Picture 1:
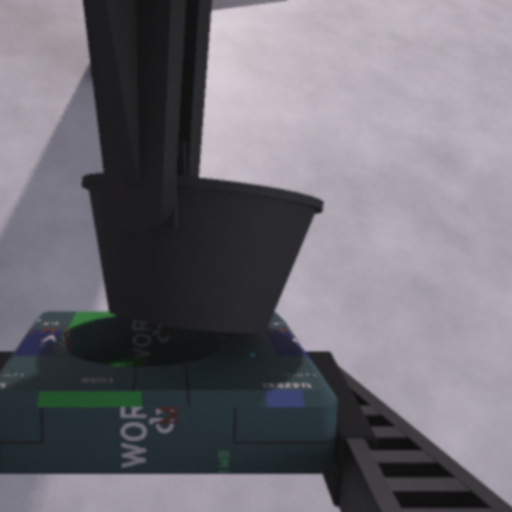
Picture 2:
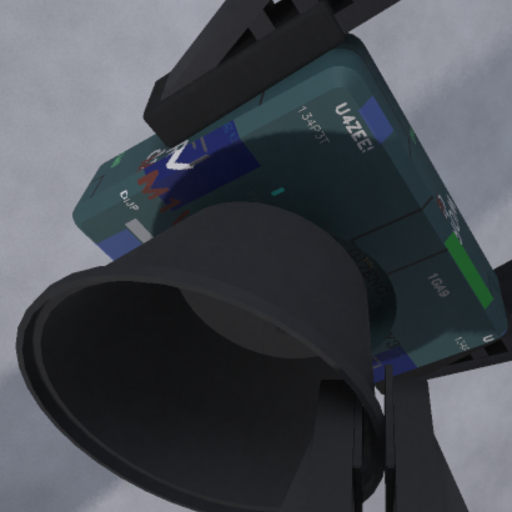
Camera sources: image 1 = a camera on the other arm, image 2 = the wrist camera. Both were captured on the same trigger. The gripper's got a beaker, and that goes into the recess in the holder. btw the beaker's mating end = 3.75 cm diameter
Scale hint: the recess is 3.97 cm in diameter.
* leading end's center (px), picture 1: (187, 319)
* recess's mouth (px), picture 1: (142, 337)
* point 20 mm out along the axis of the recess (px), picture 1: (142, 255)
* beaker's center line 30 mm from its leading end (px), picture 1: (201, 193)
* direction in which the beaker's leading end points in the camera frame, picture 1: [-0.11, 0.99, 0.00]
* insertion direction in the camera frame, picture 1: [0.00, 0.98, 0.18]
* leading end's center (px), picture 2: (267, 287)
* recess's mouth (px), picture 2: (296, 307)
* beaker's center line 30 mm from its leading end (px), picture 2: (200, 419)
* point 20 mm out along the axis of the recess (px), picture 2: (286, 387)
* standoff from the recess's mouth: 5 mm
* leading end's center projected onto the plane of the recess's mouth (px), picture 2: (271, 270)
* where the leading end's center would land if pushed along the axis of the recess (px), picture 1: (187, 338)
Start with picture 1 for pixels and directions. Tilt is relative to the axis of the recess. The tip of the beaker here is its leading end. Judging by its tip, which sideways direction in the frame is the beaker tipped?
Left
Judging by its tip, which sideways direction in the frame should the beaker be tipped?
Right
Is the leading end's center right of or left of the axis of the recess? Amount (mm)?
right, 11 mm
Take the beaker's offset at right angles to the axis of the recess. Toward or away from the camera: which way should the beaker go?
Away from the camera
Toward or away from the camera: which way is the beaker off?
Toward the camera
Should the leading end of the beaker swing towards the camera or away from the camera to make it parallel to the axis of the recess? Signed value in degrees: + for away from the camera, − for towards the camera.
11
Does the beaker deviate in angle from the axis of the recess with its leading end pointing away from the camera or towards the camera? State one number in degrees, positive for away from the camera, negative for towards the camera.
-11
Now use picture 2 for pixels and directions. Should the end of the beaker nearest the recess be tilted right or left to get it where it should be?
left
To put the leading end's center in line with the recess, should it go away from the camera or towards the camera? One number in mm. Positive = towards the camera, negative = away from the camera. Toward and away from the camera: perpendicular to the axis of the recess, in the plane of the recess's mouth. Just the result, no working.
-9
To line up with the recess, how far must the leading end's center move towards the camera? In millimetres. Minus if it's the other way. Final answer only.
-9
